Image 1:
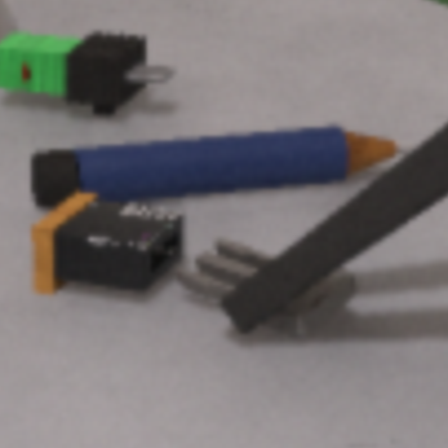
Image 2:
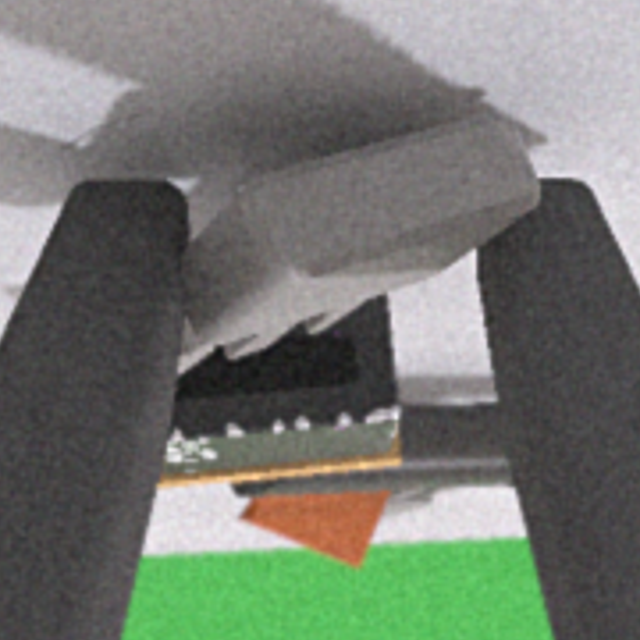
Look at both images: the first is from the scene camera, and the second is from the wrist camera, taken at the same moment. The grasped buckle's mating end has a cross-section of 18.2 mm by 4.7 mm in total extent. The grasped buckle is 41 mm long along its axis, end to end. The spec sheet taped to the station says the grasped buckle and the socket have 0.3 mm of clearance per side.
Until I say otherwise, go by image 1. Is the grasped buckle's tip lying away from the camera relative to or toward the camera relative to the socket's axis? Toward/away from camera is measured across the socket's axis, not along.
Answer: Away

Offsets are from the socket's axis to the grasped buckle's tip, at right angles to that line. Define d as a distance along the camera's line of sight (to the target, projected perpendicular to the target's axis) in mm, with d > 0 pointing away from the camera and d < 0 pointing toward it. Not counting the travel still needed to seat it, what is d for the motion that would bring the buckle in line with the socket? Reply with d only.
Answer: -2.0

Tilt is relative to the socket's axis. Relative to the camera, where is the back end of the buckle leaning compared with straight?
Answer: Toward the camera

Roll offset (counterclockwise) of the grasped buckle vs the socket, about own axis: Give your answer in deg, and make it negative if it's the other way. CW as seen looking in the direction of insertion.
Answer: 16

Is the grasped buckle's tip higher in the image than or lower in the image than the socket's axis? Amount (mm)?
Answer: 1.1 mm lower

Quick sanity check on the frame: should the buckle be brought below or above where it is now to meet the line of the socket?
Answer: Above

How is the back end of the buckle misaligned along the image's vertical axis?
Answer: Tilted down

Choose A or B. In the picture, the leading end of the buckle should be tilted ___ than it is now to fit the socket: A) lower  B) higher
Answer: A

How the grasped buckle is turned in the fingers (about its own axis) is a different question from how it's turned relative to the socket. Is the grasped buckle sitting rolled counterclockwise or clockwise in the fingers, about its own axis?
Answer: Counterclockwise
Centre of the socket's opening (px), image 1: [164, 252]
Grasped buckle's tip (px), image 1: [199, 262]
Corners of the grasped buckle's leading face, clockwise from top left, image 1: [176, 271], [219, 237], [222, 253], [179, 286]
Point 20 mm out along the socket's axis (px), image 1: [240, 263]
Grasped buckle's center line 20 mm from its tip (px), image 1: [261, 283]
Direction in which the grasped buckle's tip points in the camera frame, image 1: [-0.70, -0.33, 0.63]
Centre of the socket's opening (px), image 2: [257, 365]
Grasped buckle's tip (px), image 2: [236, 330]
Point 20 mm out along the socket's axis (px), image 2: [246, 322]
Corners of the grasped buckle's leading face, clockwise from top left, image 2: [142, 332], [307, 281], [325, 329], [160, 382]
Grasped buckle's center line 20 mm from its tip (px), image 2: [305, 272]
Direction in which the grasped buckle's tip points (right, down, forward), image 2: [-0.40, 0.24, 0.89]
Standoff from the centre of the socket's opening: 8.8 mm
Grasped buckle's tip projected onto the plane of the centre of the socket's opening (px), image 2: [241, 349]
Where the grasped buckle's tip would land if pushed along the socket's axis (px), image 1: [166, 257]
